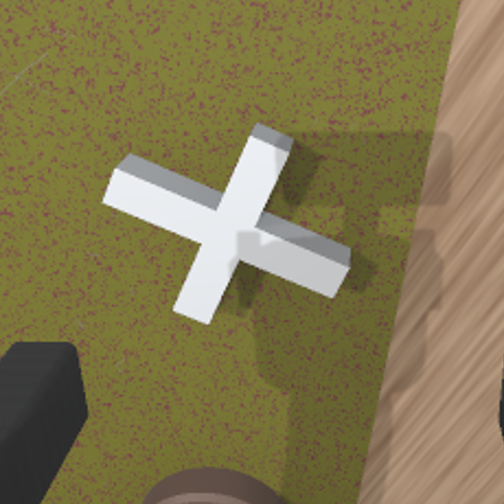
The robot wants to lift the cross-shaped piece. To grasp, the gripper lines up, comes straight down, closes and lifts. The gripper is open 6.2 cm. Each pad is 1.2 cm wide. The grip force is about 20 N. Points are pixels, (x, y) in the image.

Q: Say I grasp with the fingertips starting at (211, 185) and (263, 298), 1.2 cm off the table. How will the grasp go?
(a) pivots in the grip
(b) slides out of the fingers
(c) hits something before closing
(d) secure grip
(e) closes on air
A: d
